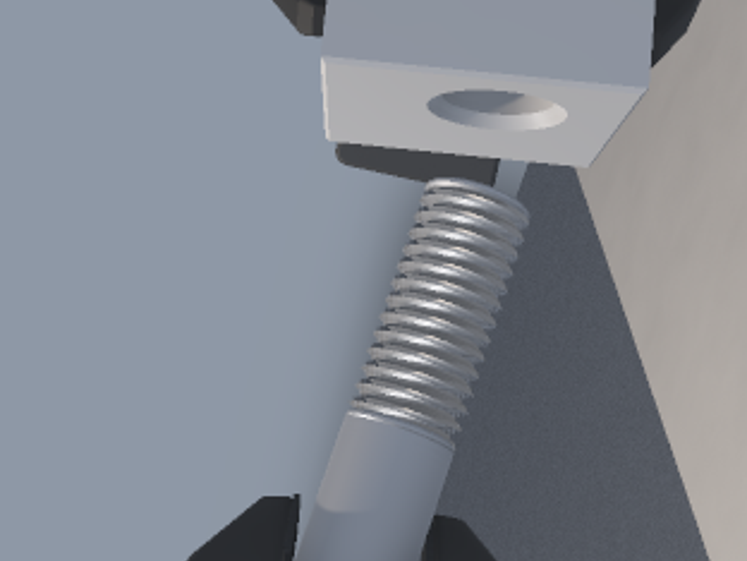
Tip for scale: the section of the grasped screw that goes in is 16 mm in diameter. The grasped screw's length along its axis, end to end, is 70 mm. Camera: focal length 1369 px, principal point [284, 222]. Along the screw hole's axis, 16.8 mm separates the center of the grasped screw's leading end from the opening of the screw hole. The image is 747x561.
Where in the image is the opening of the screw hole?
[496, 111]
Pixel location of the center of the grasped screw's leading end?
[478, 198]
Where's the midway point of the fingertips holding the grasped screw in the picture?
[361, 522]
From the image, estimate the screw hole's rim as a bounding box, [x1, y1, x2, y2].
[439, 94, 553, 126]
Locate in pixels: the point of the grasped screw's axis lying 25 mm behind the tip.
[423, 363]
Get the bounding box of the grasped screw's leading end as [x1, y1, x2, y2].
[430, 177, 527, 220]
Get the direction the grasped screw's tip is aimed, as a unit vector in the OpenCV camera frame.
[0.34, -0.91, 0.24]
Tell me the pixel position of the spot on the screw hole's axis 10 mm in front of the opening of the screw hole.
[490, 174]
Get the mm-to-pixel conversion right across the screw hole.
6.6
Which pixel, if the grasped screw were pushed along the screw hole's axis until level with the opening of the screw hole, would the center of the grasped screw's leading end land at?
[489, 85]
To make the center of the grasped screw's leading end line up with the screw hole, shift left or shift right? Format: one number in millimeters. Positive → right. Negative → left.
1.4
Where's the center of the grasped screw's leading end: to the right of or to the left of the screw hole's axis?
left
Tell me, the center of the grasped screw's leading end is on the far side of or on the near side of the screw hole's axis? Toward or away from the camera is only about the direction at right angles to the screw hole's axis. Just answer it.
near side
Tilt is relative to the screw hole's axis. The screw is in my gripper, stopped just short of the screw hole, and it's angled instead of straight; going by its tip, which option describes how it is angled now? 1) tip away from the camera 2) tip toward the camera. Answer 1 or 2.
1
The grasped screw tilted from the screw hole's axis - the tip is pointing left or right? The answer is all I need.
right
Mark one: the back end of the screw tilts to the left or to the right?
left
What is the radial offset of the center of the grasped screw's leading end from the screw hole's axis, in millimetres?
12.8
